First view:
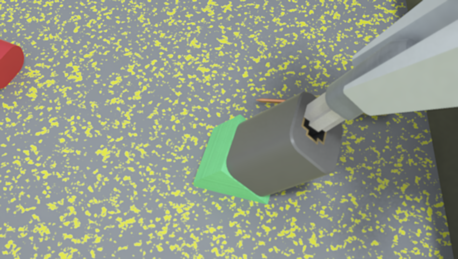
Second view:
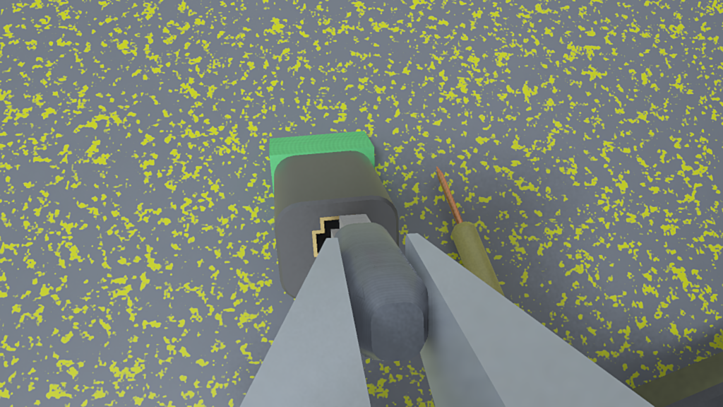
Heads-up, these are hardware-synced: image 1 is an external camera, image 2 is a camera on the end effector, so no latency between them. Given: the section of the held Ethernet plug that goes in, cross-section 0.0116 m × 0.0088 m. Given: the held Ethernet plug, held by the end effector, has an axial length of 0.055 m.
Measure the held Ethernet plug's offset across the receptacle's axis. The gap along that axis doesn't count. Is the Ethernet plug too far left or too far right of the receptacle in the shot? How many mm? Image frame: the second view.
Right, 3.6 mm
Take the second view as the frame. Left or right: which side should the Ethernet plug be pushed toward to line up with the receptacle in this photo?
left
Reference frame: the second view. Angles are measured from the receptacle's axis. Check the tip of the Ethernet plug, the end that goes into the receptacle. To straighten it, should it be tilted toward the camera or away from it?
Toward the camera
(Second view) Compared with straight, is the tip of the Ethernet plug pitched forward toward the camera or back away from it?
The tip is pitched back away from the camera.
